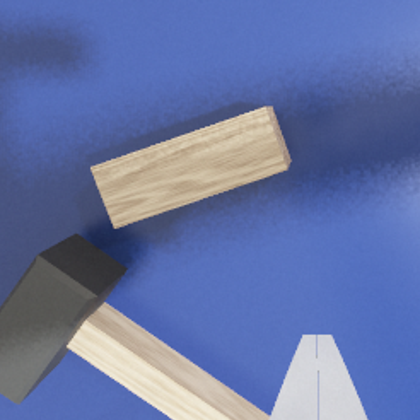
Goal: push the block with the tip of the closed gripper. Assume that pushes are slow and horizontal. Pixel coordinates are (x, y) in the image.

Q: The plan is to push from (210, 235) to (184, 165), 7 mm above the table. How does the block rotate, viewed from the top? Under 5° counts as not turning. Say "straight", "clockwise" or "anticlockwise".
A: clockwise
